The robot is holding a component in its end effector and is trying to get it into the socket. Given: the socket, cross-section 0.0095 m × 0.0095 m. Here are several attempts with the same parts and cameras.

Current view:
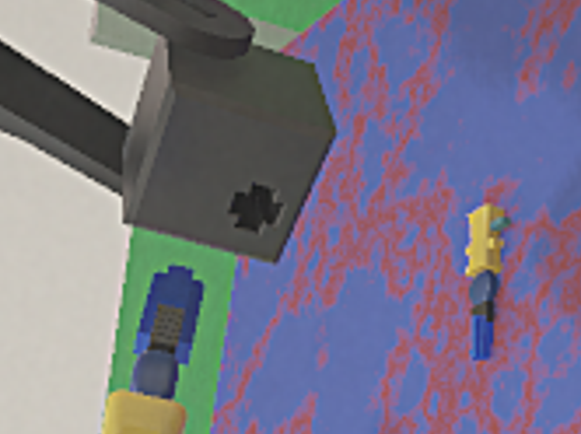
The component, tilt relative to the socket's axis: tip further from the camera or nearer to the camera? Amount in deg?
3° further
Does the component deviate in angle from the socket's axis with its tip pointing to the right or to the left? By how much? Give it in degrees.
9° right
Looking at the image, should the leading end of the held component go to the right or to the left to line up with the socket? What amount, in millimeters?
16.0 mm right
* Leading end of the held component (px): [178, 284]
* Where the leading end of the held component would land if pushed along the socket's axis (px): [173, 216]
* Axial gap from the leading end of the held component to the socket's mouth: 23.4 mm

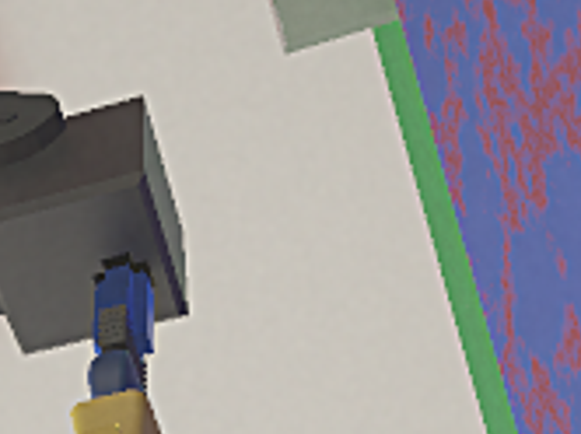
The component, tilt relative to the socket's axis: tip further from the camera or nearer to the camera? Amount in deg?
0°
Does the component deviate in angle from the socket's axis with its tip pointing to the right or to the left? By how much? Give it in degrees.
0°
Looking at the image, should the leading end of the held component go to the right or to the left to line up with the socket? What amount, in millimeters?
0.1 mm left
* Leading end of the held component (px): [124, 285]
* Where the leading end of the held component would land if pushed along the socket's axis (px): [124, 280]
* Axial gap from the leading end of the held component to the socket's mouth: 1.5 mm

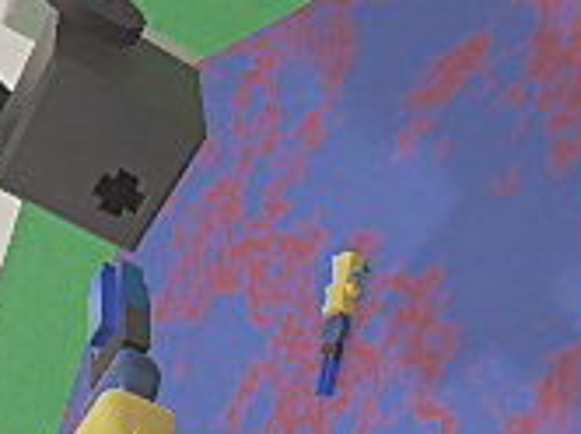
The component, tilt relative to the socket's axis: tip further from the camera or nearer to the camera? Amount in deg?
0°
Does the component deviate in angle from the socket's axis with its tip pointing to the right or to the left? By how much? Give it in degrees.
0°
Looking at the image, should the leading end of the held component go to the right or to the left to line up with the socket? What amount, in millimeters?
0.0 mm
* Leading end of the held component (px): [120, 279]
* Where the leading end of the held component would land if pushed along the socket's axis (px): [120, 195]
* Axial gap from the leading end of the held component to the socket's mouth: 30.0 mm

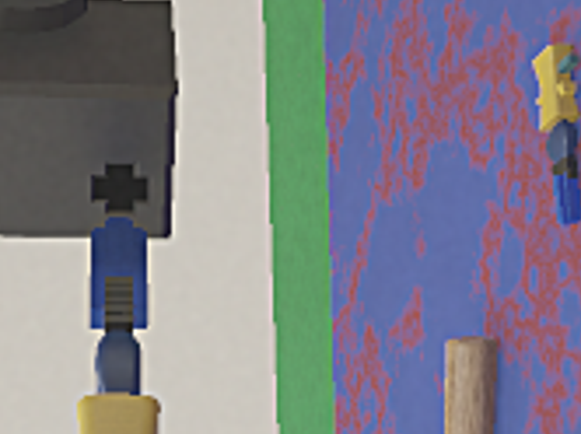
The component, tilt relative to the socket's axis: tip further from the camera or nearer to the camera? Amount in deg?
5° nearer
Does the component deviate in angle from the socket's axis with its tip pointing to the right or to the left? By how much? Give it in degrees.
0°
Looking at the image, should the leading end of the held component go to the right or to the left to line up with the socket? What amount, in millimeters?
0.3 mm right
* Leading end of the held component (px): [118, 235]
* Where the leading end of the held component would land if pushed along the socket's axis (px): [119, 203]
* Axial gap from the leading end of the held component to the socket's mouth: 9.5 mm

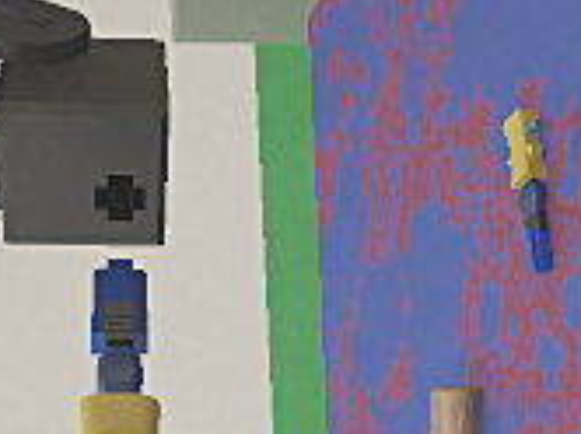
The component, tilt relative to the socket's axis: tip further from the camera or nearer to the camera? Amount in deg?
0°
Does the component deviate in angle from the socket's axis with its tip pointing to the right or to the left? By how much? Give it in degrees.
0°
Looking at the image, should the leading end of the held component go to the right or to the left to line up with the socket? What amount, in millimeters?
0.0 mm
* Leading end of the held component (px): [120, 277]
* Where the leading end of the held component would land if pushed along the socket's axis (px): [120, 199]
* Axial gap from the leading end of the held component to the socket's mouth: 27.7 mm

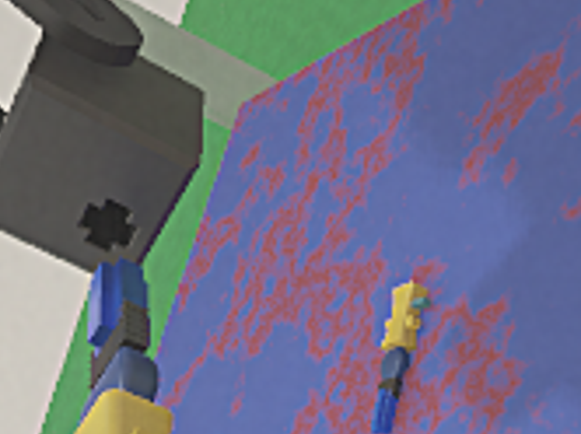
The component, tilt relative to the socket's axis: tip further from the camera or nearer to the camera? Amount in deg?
1° nearer
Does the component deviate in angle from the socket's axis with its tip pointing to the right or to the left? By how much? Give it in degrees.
4° left
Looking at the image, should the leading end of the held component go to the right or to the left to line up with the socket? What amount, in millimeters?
3.3 mm left
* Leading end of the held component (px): [119, 277]
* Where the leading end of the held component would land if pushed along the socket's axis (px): [123, 247]
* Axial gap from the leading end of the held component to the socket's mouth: 10.5 mm

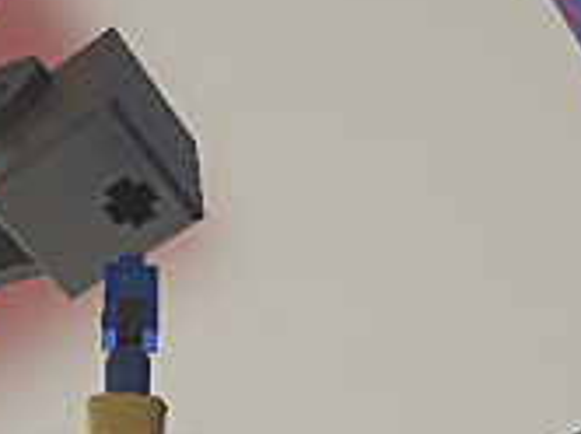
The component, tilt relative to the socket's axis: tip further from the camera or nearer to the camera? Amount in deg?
1° nearer
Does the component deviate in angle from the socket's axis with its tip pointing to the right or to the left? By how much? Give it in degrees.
2° right
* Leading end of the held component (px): [132, 271]
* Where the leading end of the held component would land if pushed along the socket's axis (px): [131, 216]
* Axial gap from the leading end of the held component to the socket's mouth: 19.2 mm

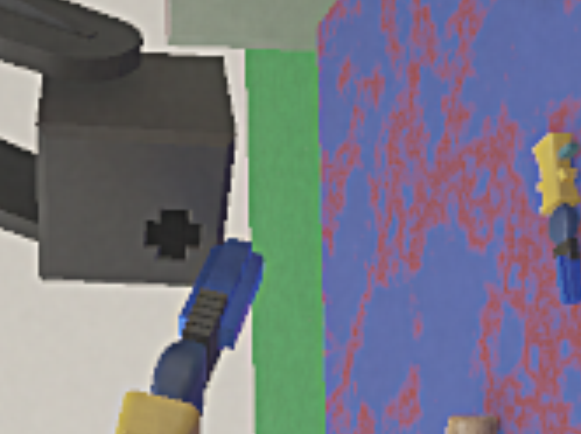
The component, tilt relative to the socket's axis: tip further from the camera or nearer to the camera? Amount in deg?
5° nearer
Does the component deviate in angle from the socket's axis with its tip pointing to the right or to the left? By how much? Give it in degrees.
21° right
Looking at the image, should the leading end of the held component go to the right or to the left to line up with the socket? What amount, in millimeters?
10.8 mm left
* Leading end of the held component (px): [239, 257]
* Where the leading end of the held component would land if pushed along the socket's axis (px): [236, 237]
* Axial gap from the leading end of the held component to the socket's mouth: 6.4 mm
